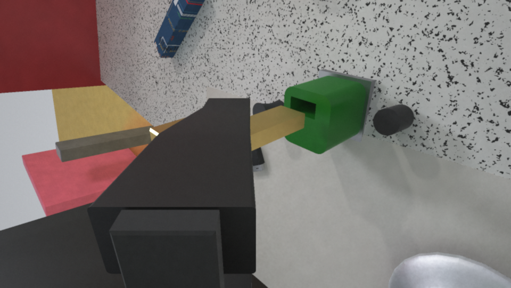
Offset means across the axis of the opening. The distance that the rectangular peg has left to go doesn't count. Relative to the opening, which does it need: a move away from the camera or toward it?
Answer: away

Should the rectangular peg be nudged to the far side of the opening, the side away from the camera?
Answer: Yes

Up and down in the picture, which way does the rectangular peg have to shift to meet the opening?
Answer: Up

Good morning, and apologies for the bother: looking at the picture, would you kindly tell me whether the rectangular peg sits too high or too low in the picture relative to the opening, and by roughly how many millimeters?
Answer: Too low, by 3.1 mm

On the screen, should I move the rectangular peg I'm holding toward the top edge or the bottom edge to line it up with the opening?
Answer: top
